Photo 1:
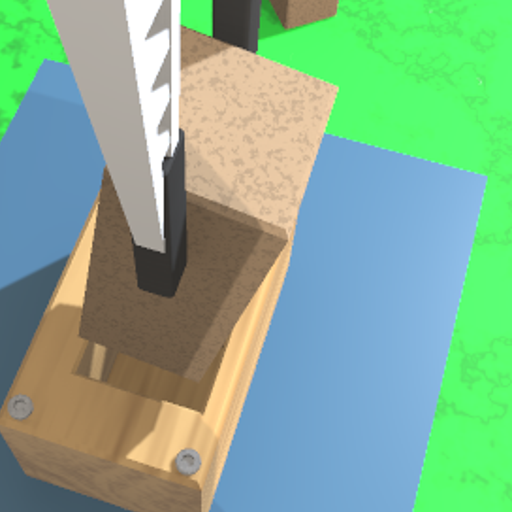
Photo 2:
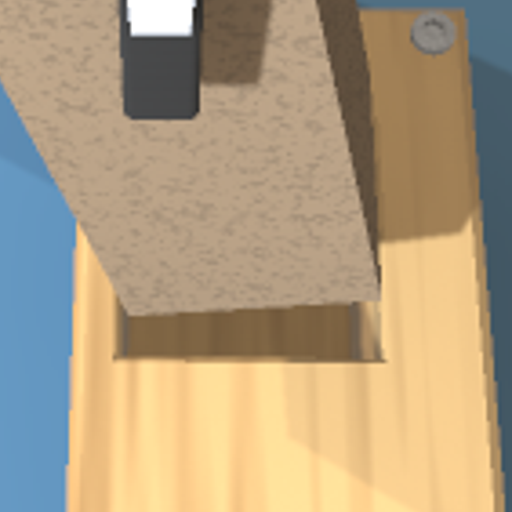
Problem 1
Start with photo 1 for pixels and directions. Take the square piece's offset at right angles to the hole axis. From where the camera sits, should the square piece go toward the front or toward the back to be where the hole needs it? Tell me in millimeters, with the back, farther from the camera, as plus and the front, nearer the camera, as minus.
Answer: -1 mm
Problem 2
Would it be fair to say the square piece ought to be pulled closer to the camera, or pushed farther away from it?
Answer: pulled
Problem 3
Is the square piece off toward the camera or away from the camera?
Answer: away from the camera
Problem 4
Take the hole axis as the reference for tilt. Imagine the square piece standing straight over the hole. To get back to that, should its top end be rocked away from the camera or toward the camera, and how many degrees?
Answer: Away from the camera, 7 degrees.
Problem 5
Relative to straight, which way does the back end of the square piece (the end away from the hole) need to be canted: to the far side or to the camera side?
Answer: Far side
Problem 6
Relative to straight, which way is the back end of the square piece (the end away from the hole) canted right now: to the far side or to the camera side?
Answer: Camera side
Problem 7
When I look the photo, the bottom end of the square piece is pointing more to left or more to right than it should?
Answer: left
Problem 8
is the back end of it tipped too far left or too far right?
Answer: right
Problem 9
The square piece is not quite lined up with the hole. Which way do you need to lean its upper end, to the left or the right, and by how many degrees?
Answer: To the left, 9°
